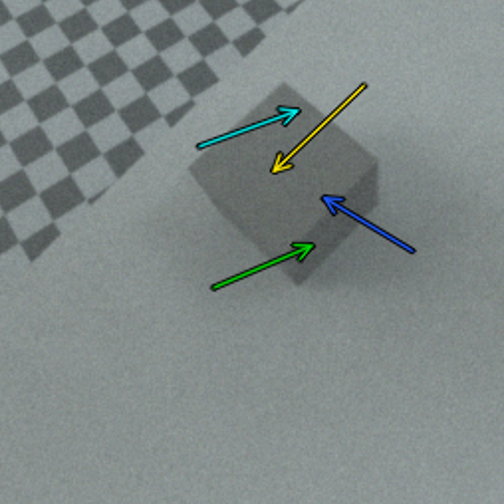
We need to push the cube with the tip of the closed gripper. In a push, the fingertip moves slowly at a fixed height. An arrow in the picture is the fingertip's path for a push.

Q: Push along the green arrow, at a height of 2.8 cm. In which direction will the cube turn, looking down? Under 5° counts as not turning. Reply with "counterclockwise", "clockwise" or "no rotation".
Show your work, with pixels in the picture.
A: The push goes from (213, 287) to (311, 246).
In the picture, it goes mostly right.
The center of mass is at (291, 188).
The push's line passes below the center of mass.
Pushing right, below the center of mass, turns it counterclockwise.
Answer: counterclockwise
